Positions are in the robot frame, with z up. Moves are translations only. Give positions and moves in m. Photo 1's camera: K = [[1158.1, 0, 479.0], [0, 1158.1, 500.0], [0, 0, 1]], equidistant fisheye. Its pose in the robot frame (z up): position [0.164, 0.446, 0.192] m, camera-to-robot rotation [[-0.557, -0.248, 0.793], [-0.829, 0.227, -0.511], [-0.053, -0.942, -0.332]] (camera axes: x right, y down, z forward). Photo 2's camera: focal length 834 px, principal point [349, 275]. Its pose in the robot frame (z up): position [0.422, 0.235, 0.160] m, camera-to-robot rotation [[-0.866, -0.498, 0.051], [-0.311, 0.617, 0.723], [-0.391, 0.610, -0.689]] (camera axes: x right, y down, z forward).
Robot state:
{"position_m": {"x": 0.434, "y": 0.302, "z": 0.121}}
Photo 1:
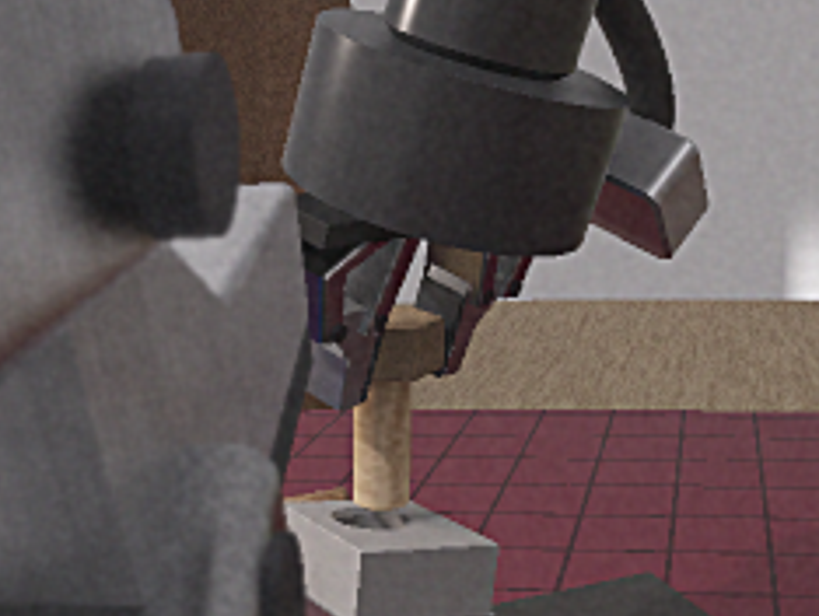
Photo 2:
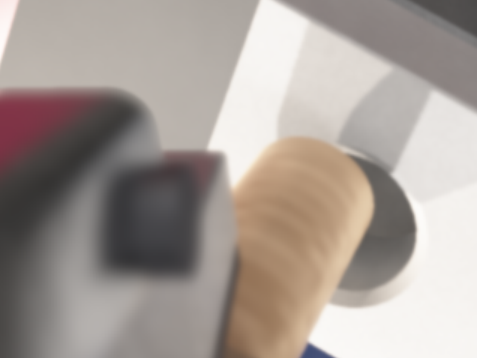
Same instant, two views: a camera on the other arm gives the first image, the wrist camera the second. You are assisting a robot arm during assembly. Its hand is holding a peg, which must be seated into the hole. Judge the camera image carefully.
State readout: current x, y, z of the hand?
{"x": 0.434, "y": 0.302, "z": 0.121}
